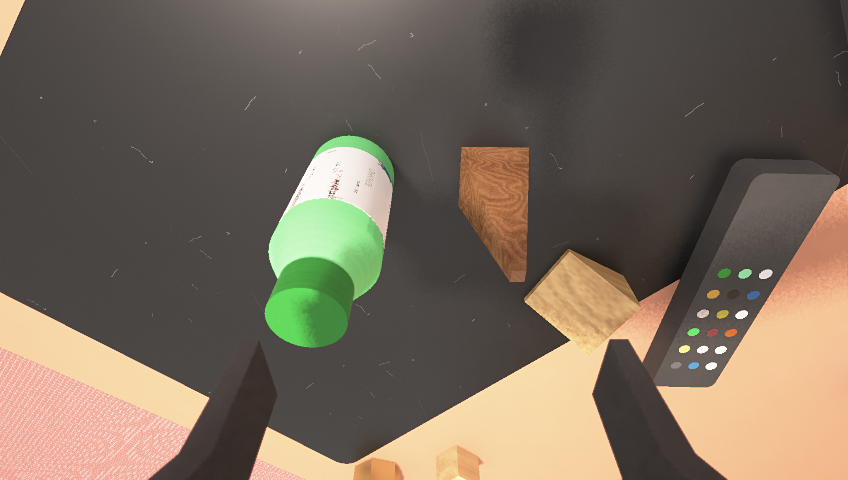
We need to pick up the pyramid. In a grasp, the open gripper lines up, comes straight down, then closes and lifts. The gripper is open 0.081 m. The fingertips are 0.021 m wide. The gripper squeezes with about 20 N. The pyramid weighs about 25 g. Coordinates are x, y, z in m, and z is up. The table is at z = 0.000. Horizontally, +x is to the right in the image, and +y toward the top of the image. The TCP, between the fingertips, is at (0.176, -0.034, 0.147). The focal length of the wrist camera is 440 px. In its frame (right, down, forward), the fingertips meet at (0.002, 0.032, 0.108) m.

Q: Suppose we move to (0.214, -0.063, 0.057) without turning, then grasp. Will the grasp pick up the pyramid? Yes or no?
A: Yes

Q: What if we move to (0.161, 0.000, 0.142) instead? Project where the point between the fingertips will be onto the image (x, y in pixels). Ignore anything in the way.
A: (362, 243)

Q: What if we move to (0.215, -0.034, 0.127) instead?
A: (571, 313)

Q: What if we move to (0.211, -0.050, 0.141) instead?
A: (559, 390)

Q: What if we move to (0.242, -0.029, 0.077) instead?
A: (611, 209)

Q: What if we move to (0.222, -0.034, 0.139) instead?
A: (610, 346)

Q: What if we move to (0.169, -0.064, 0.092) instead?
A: (413, 304)

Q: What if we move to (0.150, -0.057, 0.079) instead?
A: (366, 270)
